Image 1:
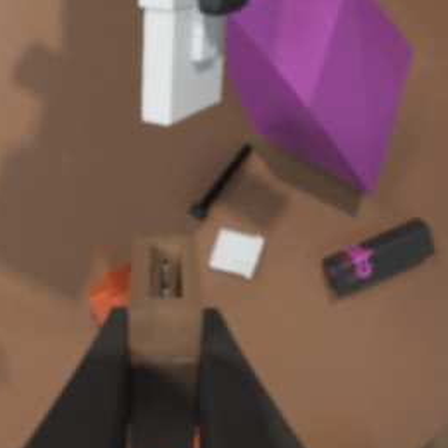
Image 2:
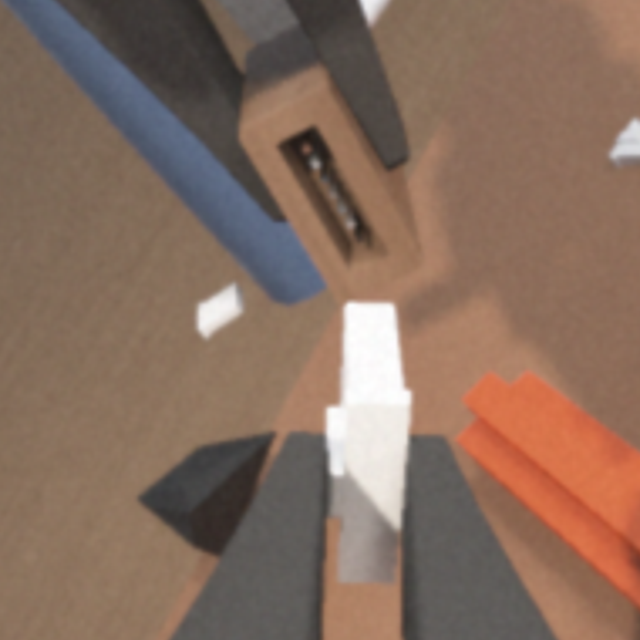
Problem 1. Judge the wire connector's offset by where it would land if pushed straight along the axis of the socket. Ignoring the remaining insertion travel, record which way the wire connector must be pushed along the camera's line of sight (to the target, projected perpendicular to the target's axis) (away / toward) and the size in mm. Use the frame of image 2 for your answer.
Toward, 9 mm
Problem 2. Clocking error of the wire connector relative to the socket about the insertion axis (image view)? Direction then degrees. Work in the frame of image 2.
CW 29.8 deg
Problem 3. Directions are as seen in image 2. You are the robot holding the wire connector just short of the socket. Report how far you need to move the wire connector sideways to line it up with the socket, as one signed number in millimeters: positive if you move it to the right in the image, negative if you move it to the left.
-1 mm
